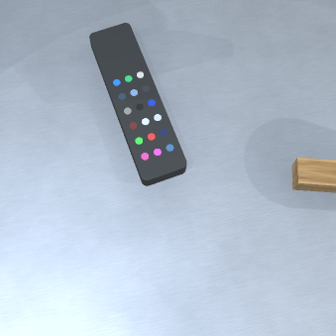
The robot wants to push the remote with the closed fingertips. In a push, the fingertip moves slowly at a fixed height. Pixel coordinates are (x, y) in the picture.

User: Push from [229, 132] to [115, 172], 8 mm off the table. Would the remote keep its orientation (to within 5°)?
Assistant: No
